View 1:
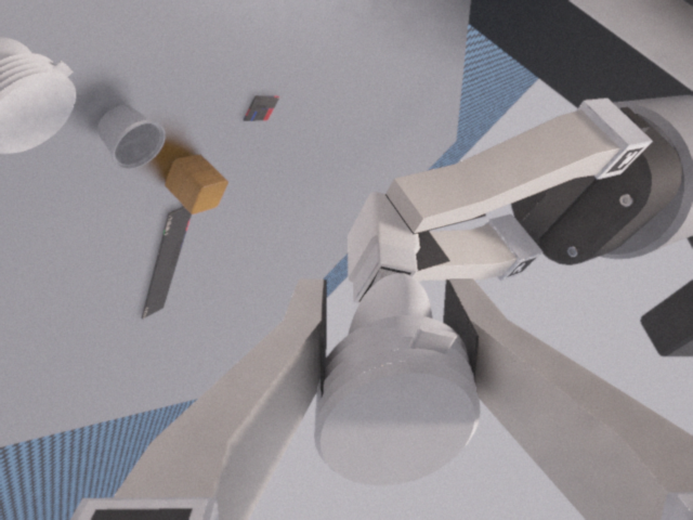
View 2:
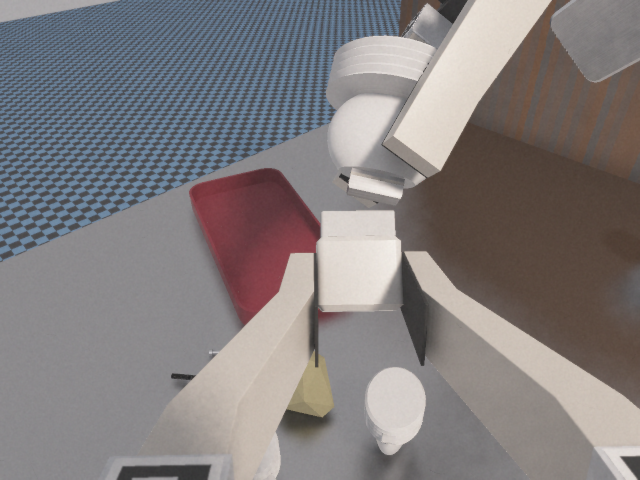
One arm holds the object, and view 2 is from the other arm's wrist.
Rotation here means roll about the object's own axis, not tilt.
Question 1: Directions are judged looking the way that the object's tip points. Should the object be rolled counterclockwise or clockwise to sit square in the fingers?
counterclockwise
